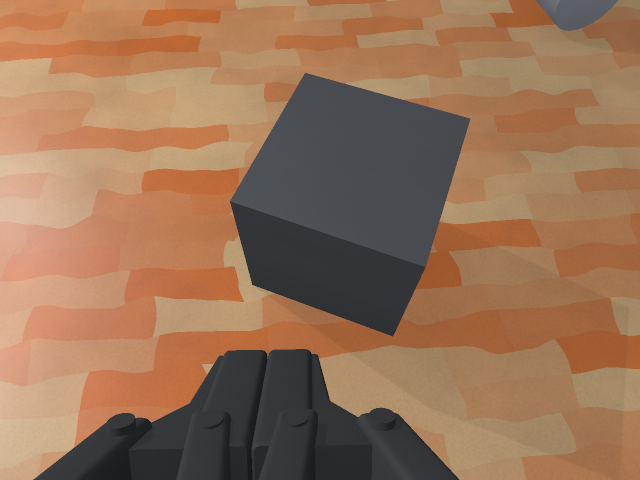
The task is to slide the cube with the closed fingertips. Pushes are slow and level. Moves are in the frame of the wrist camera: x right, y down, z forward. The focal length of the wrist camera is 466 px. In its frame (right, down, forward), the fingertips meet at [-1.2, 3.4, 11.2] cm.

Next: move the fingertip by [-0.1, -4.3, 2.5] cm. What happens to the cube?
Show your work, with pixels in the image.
The push goes from [268, 381] to [274, 207].
In the image, it goes mostly up.
The center of mass is at [350, 209]. Projected to the push's height, it's at [355, 171].
The push's line passes left of the center of mass.
Pushing up, left of the center of mass, turns it clockwise.
Answer: It slides, and turns clockwise by about 15° (seen from above).
